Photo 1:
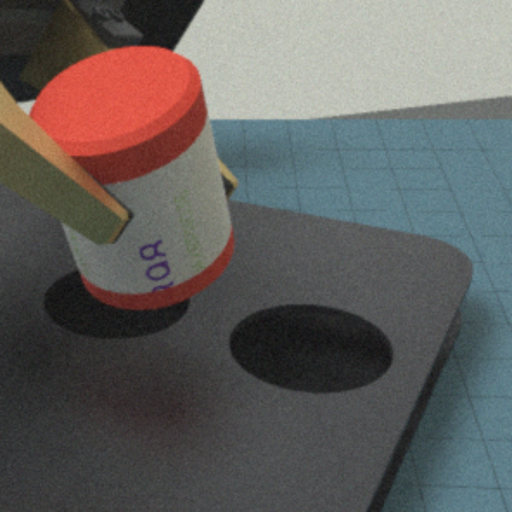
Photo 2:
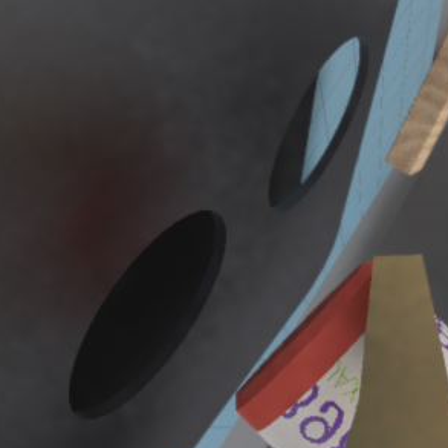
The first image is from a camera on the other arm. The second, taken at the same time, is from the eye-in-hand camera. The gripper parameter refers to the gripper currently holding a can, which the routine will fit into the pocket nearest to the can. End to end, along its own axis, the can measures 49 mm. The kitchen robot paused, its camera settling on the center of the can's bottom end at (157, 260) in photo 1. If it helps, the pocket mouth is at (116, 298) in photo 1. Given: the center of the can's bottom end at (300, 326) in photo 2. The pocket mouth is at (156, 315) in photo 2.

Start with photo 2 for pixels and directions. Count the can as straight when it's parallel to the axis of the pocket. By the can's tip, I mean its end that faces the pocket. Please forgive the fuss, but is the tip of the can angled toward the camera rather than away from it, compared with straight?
Yes

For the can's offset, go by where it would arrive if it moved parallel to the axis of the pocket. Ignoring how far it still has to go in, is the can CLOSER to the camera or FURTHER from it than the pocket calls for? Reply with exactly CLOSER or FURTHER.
FURTHER

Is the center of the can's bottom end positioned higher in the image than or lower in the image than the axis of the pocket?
higher

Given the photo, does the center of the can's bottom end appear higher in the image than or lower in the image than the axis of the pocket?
higher

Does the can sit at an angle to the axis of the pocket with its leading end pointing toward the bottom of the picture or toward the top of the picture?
up

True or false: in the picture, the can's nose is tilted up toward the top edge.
True
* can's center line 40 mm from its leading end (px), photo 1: (119, 126)
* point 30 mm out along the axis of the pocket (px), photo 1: (114, 198)
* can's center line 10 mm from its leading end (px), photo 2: (338, 363)
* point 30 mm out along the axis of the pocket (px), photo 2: (307, 408)
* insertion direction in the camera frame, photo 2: [-0.86, -0.50, 0.12]
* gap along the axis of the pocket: 19.7 mm
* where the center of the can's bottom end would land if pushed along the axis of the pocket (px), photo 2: (213, 274)
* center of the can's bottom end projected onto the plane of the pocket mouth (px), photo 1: (157, 326)

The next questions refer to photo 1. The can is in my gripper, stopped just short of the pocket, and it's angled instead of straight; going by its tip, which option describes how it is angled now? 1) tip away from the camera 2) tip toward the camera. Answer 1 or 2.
1

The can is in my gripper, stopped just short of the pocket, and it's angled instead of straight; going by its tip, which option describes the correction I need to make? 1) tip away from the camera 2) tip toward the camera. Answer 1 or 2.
2
